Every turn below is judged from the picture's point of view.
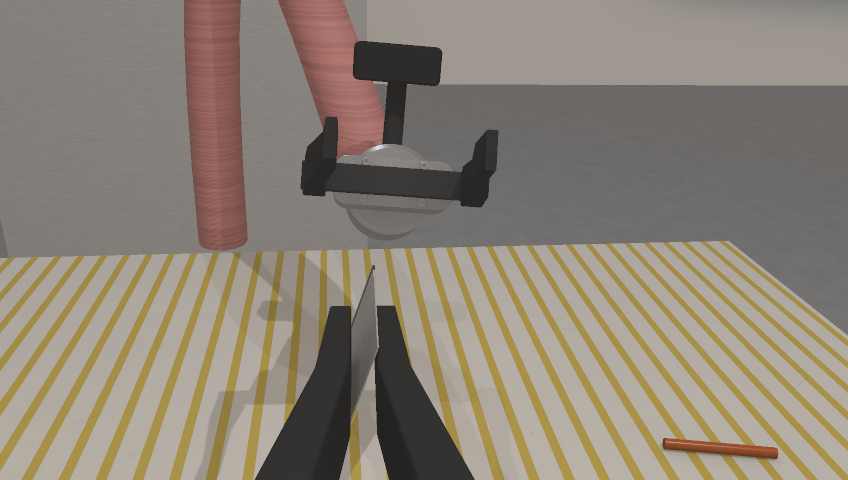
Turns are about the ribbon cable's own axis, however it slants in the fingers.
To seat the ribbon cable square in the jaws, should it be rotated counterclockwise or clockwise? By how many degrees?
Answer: Counterclockwise, 19°
